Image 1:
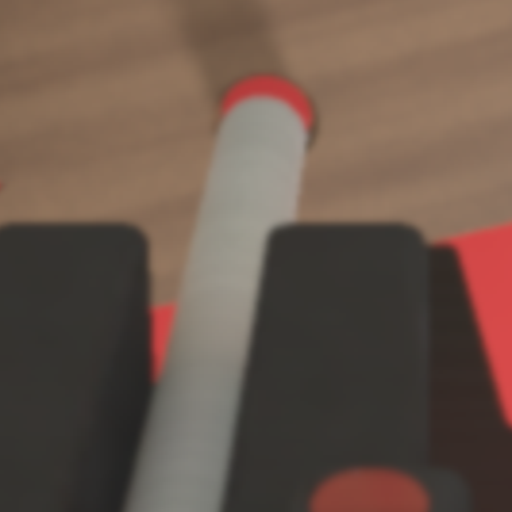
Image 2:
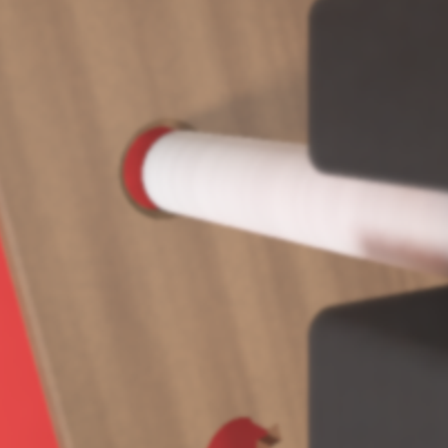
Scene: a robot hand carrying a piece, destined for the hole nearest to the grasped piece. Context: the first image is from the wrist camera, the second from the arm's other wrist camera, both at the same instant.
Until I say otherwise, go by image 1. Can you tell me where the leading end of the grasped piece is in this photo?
[262, 136]
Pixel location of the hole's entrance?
[265, 121]
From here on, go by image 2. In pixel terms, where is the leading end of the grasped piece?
[180, 171]
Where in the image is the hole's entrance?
[166, 168]
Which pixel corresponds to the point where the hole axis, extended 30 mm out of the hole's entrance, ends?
[419, 213]
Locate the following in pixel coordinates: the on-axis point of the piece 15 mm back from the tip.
[290, 190]
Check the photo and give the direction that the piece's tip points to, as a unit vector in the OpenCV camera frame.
[-0.63, 0.00, 0.78]
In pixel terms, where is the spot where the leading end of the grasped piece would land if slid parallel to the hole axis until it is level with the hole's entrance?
[166, 168]
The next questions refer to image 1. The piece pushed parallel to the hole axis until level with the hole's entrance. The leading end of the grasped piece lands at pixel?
[265, 122]
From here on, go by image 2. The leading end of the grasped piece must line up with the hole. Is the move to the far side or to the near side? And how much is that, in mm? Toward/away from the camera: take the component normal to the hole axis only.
0.0 mm
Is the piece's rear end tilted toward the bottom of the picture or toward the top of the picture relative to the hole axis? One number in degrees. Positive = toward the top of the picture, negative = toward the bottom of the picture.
0
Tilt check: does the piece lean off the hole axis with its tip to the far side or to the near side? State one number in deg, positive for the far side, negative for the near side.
0
